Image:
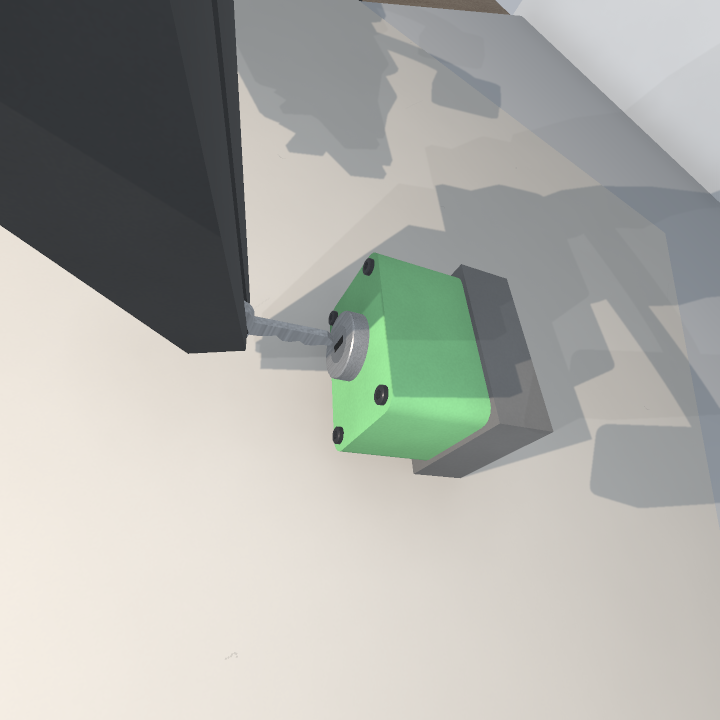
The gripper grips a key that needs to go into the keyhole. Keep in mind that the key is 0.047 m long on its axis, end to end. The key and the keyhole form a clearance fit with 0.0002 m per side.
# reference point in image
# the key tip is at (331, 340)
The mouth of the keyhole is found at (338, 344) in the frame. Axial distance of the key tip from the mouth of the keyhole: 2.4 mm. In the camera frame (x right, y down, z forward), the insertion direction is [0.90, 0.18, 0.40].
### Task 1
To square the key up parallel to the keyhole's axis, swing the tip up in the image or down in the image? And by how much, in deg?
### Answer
down, 1 degree
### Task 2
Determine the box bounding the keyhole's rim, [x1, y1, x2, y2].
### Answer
[334, 334, 343, 353]
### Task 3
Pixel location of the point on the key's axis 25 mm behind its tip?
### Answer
(258, 327)
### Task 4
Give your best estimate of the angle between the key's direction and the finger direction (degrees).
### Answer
64 degrees
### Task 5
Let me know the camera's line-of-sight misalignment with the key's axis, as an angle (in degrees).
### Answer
70 degrees
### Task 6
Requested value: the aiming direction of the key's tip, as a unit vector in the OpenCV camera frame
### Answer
[0.90, 0.16, 0.41]
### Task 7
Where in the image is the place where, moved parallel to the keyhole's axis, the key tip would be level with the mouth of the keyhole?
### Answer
(338, 342)
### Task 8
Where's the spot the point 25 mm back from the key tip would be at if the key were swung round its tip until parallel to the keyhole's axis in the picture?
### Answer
(259, 325)
